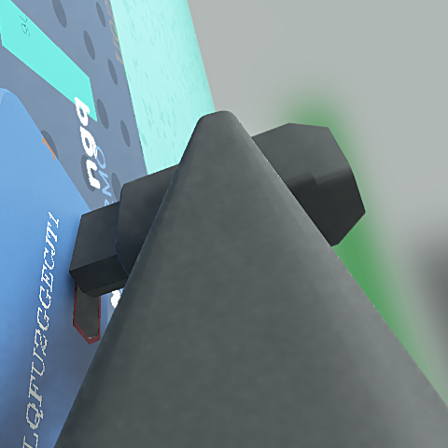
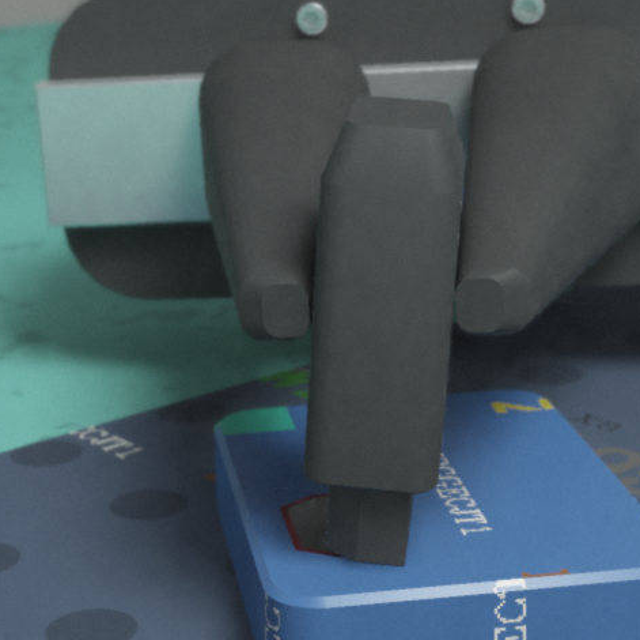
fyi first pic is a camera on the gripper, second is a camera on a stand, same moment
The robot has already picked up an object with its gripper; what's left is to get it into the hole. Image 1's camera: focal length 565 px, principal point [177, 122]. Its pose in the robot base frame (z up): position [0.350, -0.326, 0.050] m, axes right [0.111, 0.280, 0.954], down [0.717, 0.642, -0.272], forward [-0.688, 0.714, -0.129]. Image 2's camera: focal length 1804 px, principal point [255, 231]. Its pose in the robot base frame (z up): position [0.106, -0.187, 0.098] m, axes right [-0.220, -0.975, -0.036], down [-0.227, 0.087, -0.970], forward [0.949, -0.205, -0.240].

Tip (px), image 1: [85, 259]
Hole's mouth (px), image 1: [88, 292]
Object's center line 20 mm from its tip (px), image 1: [185, 224]
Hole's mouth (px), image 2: [335, 524]
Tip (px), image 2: [369, 533]
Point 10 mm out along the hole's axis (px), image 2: [333, 444]
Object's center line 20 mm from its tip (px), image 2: [381, 370]
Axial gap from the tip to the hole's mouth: 0.0006 m
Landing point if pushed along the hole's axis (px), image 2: [369, 538]
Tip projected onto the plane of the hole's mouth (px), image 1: [82, 260]

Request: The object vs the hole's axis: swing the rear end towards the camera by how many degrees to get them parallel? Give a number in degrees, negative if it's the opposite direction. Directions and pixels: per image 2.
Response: -1.4

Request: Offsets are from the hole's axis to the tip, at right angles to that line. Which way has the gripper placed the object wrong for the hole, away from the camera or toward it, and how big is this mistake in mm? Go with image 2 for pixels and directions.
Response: Toward the camera, 4.4 mm.

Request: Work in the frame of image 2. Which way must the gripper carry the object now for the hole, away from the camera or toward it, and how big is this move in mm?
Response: Away from the camera, 4.4 mm.

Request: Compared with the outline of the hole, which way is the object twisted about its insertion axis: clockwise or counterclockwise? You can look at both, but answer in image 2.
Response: It's twisted clockwise.

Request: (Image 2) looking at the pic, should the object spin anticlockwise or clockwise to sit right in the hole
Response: anticlockwise
